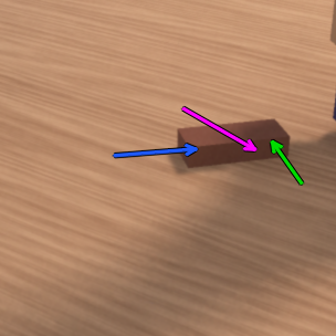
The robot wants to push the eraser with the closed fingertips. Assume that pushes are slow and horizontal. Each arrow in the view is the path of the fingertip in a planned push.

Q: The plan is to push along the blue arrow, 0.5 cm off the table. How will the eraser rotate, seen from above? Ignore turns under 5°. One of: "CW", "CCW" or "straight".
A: straight
